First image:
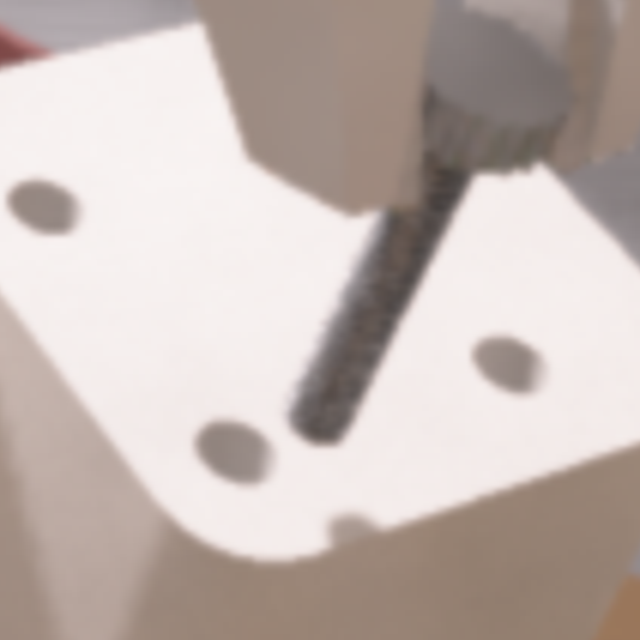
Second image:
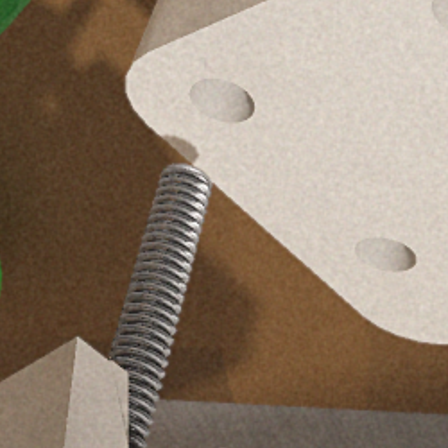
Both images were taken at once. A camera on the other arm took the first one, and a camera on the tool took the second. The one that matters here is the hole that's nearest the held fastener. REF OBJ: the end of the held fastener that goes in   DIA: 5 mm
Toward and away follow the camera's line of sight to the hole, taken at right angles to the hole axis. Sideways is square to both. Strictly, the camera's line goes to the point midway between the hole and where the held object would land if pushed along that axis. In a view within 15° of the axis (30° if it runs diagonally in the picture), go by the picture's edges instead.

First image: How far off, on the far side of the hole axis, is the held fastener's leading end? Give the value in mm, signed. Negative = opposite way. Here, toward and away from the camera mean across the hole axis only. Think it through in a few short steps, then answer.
The first image: leading end at (313, 423), hole at (236, 452)
The second image: leading end at (187, 177), hole at (221, 101)
Let g be the gap along the axis, d the offset away from the first image's camera, and s the offset to the right in the first image
s ≈ 4.2 mm
In the first image it looks 3.9 mm out along the axis: 0.72 g + 0.7 d - 0.01 s = 3.9
In the second image it looks -0.8 mm across the axis (right is positive): 1.0 d + 0.02 s = -0.8
Solving: g = 6.3 mm, d = -0.9 mm
=> -0.9
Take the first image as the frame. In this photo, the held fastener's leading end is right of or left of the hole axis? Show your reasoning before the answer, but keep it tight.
Leading end at (313, 423), hole at (236, 452)
Gap along the axis ≈ 6.4 mm
Pushed straight in, it lands at (288, 484)
Its miss has a component of 60.4 px right
Scale that way ≈ 14.31 px/mm
Offset = 60.4 / 14.31 = 4.2 mm
=> Right
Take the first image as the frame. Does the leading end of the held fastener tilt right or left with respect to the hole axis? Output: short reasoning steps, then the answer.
Leading end at (313, 423)
30 mm back along its center line: (468, 104)
If it were straight, that would be at (443, 107)
The difference has a component of 22.8 px right
At about 15.84 px/mm, that's 22.8 / 15.84 = 1.4 mm
Its tail end leans asin(1.4 / 30) = 3° that way, so its leading end points left
=> Left
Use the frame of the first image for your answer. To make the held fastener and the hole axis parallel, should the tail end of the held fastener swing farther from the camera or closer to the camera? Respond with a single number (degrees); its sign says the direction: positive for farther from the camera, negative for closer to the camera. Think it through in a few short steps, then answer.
Leading end at (313, 423)
30 mm back along its center line: (468, 104)
If it were straight, that would be at (443, 107)
The difference has a component of 13.9 px farther from the camera
At about 9.31 px/mm, that's 13.9 / 9.31 = 1.5 mm
Its tail end leans asin(1.5 / 30) = 3° that way, so its leading end points closer to the camera
=> -3
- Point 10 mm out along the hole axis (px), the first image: (274, 356)
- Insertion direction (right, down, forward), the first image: [-0.19, 0.79, 0.58]
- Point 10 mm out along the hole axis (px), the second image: (193, 187)
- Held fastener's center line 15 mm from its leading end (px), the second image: (146, 327)
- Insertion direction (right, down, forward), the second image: [0.31, -0.73, 0.62]
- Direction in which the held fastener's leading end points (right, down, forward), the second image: [0.26, -0.77, 0.58]
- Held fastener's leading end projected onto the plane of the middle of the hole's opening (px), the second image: (205, 124)
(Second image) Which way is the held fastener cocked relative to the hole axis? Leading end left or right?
Left
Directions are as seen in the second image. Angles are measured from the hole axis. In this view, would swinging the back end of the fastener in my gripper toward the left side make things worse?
No
